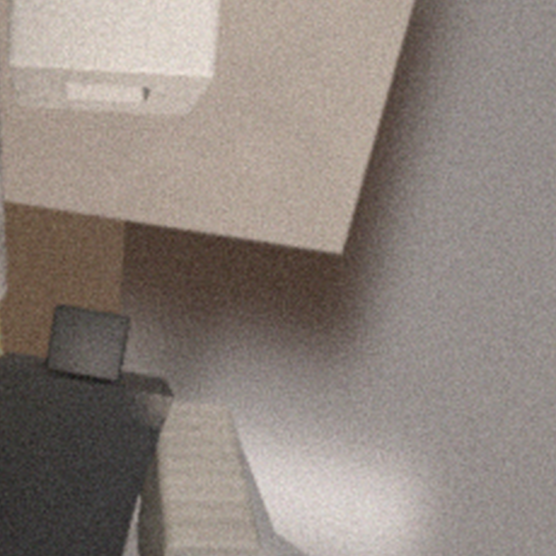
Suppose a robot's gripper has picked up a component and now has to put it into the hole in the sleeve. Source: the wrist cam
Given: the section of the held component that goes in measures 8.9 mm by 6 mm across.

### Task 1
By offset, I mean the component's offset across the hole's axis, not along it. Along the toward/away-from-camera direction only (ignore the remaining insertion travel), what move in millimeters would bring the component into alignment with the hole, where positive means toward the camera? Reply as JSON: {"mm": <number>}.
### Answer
{"mm": 2}
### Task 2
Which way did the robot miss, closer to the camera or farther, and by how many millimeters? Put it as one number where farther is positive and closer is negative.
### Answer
+2 mm
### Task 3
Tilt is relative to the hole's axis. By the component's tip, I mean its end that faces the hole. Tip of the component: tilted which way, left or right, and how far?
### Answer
6° to the right
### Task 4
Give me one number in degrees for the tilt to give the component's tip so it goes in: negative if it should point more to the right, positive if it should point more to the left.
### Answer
+6°
